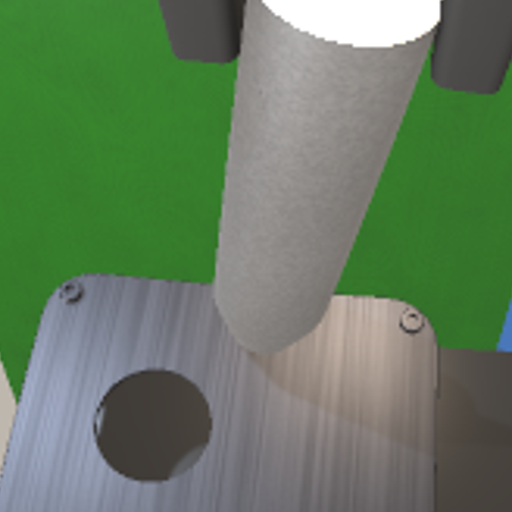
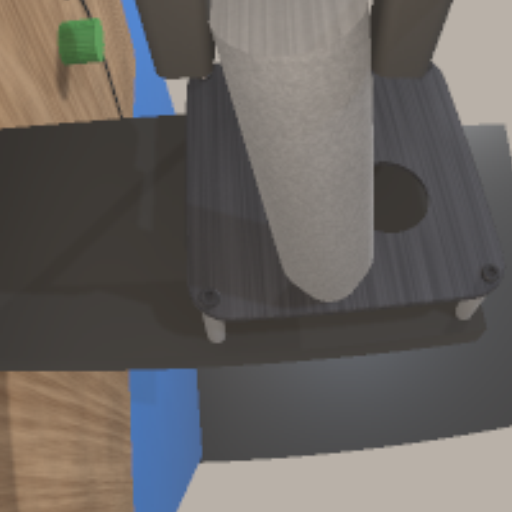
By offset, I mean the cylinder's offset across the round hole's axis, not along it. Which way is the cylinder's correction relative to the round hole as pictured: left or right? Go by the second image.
Right
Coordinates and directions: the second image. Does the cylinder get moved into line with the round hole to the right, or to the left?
right
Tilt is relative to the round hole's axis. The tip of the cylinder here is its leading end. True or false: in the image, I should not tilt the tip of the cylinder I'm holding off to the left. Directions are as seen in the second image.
False
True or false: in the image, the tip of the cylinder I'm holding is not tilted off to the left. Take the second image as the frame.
True
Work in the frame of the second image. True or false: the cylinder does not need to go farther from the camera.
False
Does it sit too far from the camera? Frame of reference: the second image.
No.
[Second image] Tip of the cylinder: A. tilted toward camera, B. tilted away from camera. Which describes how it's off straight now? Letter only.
B
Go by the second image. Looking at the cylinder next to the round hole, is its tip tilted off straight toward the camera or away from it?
Its tip is tilted off away from the camera.
